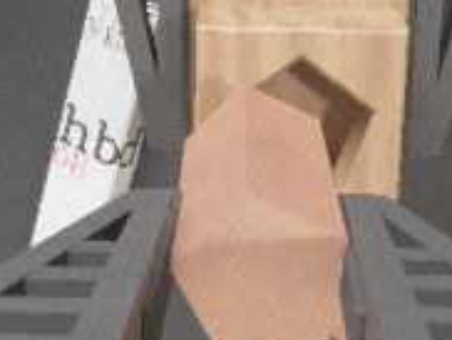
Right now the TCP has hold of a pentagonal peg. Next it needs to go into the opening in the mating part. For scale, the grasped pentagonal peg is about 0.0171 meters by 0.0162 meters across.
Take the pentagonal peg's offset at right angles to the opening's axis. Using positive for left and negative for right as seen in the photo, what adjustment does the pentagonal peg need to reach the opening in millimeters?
-5.7 mm
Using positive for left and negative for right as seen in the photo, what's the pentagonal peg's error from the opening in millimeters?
+5.7 mm
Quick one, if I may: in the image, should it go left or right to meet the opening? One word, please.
right
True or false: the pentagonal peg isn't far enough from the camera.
True
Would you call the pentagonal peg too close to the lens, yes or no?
Yes
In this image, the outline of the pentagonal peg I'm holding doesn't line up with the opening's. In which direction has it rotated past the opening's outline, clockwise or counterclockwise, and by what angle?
Counterclockwise, 10°.
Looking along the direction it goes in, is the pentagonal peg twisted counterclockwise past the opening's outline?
Yes.
